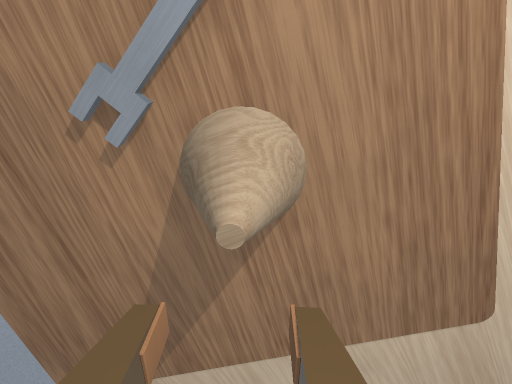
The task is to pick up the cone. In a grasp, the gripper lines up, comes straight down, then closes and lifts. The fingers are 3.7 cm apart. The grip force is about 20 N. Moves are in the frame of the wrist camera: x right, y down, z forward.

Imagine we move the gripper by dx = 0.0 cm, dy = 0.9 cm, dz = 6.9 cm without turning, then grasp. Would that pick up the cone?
No

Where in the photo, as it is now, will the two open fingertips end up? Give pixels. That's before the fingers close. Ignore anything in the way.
(205, 278) and (274, 279)

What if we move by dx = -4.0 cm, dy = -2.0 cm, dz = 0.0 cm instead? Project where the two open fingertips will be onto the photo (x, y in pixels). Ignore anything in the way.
(34, 252) and (155, 254)

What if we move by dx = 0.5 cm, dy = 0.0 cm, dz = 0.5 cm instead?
(189, 309) and (304, 311)

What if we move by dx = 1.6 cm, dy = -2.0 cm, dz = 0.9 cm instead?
(222, 246) and (333, 248)

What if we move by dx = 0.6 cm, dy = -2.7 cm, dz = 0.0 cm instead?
(188, 229) and (310, 230)
